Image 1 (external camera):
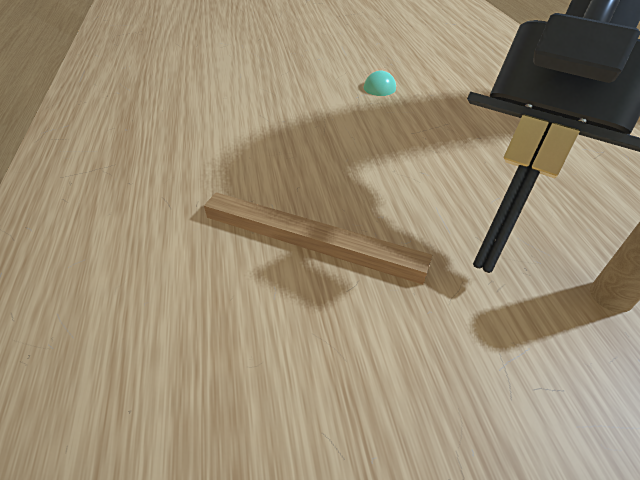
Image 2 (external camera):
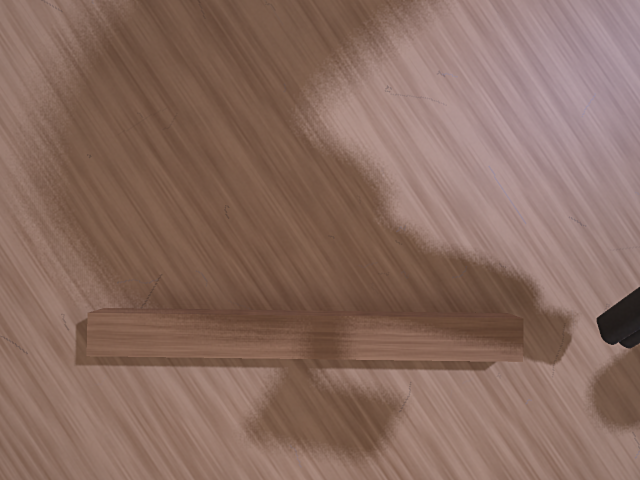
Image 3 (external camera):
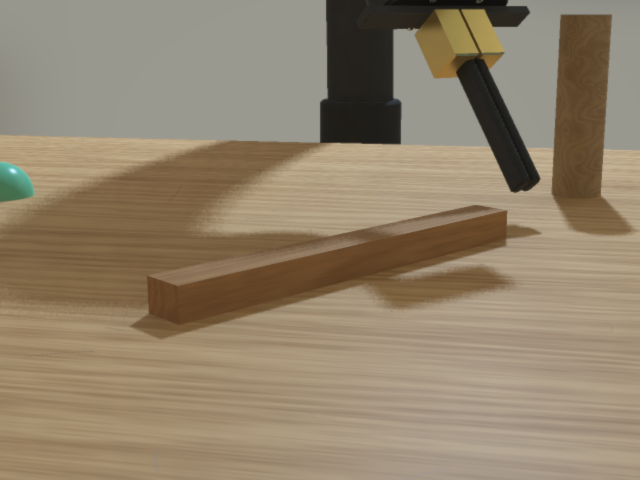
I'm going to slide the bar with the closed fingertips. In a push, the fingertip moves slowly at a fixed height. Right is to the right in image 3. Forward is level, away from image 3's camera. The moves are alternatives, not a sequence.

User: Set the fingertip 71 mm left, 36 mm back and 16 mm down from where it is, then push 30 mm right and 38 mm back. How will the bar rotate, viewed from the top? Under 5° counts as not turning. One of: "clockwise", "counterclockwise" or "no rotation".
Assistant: clockwise

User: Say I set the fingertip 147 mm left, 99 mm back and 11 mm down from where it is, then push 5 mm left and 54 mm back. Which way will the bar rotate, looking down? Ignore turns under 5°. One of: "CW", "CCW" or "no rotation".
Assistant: CCW

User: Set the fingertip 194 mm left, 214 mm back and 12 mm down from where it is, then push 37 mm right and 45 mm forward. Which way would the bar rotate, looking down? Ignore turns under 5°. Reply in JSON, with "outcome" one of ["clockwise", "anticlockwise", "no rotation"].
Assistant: {"outcome": "no rotation"}

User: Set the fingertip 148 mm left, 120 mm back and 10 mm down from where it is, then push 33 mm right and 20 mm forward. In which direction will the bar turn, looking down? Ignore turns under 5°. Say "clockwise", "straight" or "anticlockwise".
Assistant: straight

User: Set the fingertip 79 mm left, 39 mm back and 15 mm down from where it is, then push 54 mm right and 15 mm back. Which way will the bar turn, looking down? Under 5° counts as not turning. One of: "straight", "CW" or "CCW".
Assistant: CW

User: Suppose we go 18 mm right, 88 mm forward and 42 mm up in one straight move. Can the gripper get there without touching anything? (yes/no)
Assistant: yes

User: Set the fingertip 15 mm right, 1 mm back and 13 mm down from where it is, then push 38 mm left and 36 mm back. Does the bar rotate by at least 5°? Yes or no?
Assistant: No
